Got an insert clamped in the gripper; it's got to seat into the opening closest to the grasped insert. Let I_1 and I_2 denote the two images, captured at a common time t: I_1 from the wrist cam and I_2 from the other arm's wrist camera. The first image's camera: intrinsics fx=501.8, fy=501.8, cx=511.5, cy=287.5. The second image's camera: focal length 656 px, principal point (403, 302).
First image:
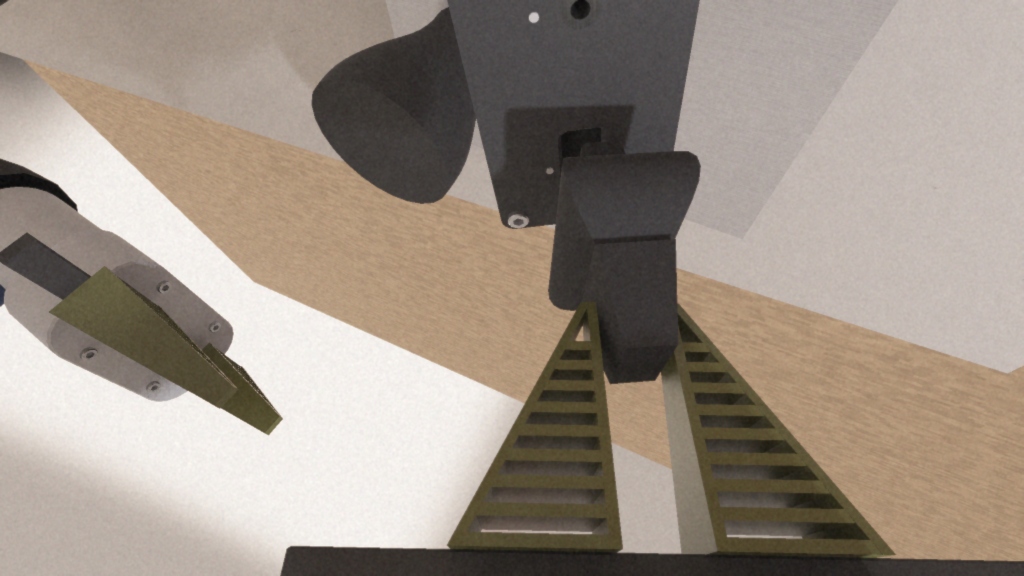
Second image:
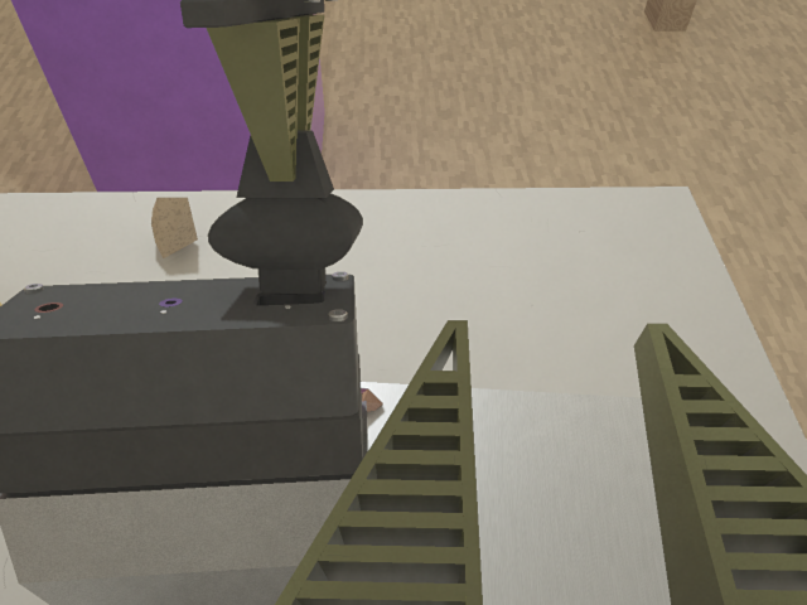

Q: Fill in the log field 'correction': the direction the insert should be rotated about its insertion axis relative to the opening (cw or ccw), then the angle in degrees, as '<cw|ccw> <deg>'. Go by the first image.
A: ccw 8

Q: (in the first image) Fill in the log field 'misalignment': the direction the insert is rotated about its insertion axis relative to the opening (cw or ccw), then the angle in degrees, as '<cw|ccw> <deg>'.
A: cw 8

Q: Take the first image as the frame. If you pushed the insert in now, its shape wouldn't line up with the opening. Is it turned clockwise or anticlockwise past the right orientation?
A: It's turned clockwise past it.

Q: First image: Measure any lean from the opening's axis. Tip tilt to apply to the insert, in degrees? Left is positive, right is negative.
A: -3°

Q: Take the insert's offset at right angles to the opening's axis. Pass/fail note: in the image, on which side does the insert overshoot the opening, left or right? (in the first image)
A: Right

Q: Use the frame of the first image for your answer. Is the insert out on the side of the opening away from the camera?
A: Yes

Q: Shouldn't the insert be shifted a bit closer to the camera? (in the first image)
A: Yes
